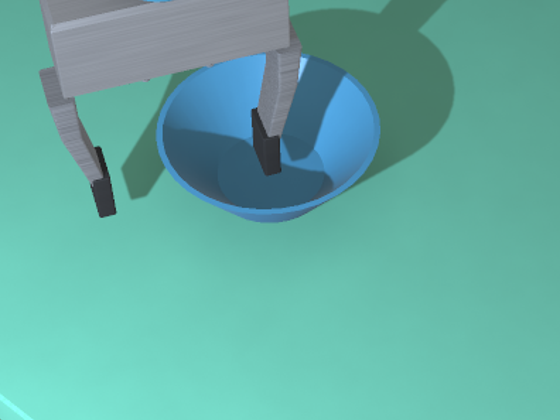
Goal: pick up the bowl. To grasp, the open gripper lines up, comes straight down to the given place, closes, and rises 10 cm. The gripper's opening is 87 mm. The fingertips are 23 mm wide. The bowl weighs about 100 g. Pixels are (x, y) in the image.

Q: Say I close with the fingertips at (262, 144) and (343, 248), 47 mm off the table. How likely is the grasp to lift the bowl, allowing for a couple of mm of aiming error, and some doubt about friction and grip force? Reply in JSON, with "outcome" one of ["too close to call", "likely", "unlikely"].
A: {"outcome": "unlikely"}
